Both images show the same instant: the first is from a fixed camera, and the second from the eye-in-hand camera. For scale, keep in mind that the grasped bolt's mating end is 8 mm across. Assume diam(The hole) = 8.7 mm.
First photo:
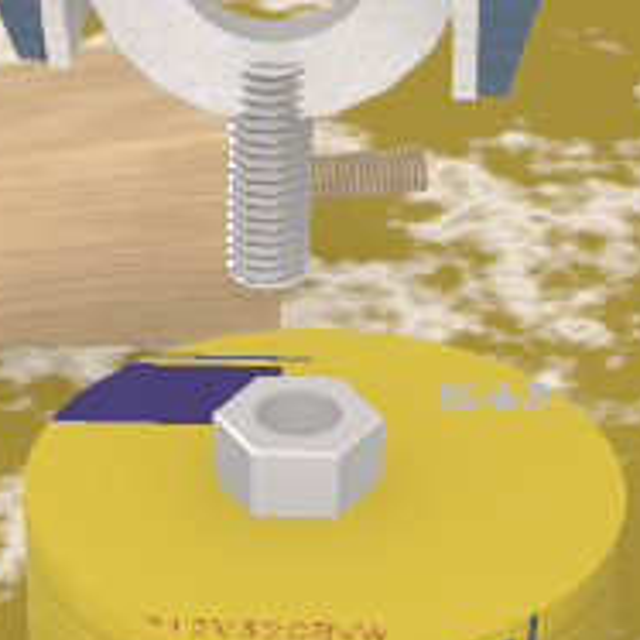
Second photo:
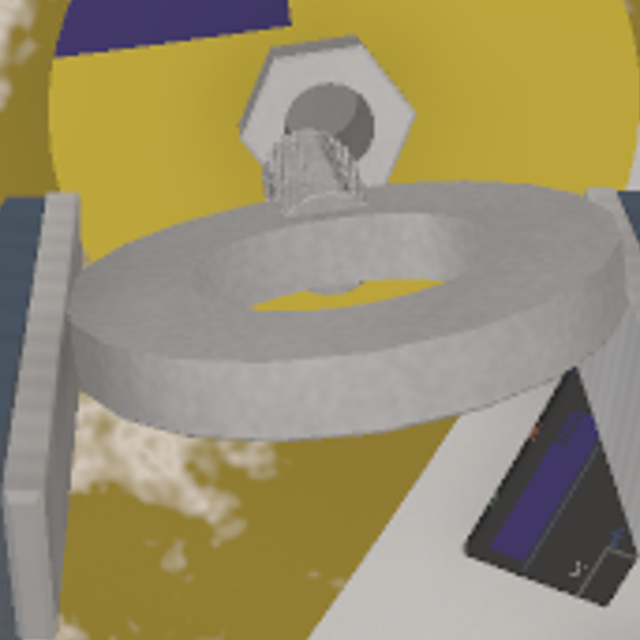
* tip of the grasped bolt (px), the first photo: (268, 270)
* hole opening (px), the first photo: (298, 413)
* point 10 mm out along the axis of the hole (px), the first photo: (300, 324)
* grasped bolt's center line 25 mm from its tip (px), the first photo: (273, 23)
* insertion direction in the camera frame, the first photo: [0.03, 0.77, 0.64]
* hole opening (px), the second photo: (329, 127)
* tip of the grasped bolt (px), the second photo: (308, 173)
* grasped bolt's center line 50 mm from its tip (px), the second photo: (374, 385)
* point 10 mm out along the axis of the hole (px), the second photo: (339, 149)
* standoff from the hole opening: 15.9 mm
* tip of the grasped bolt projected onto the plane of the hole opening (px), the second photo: (295, 135)
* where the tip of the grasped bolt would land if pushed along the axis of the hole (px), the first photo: (264, 413)

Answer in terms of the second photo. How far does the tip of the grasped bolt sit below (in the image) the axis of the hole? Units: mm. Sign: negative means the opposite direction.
0.7

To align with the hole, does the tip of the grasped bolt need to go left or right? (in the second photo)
right

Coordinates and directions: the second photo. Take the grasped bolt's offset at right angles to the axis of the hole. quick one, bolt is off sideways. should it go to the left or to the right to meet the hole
to the right
